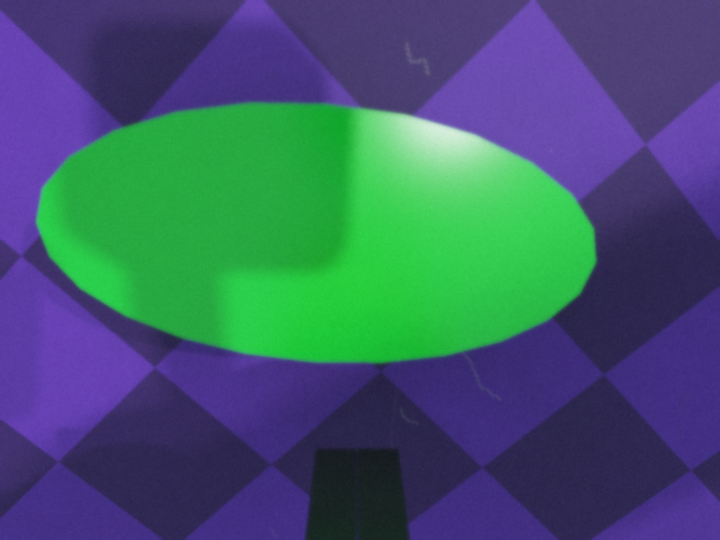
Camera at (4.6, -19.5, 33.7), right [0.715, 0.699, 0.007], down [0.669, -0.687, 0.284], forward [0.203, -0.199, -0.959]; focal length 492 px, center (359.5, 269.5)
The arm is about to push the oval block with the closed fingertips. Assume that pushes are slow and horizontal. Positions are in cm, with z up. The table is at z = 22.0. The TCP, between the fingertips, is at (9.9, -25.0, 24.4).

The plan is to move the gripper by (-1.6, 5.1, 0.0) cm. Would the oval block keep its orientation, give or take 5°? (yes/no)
no

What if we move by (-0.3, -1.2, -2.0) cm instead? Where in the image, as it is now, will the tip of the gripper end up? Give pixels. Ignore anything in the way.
(317, 444)

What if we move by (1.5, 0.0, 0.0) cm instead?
(402, 511)
